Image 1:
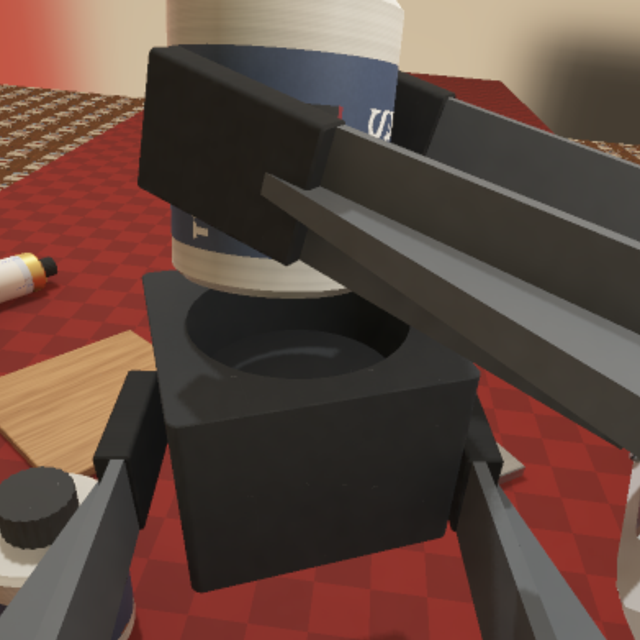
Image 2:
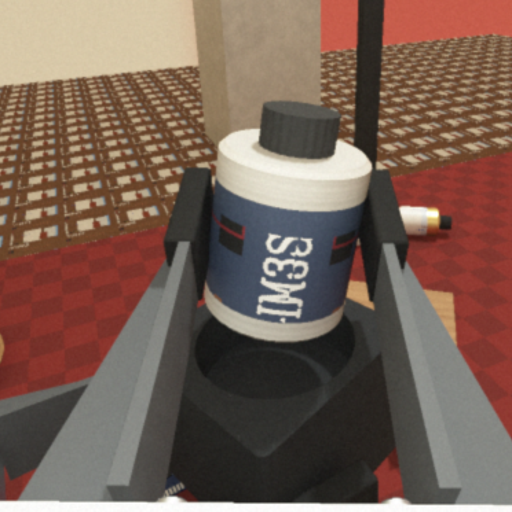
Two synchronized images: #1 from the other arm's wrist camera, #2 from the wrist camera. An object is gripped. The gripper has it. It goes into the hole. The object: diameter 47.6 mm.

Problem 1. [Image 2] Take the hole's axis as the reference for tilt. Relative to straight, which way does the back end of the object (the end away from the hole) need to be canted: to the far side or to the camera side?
Camera side
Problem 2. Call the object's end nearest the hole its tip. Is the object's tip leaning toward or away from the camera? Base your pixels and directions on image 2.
It's leaning toward the camera.
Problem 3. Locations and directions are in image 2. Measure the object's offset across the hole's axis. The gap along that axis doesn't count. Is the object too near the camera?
No
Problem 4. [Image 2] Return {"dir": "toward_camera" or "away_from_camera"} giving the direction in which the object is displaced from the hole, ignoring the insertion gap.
{"dir": "away_from_camera"}
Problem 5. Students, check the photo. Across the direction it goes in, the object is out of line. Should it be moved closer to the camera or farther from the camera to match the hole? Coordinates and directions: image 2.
Closer
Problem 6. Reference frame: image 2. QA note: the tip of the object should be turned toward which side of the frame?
Right
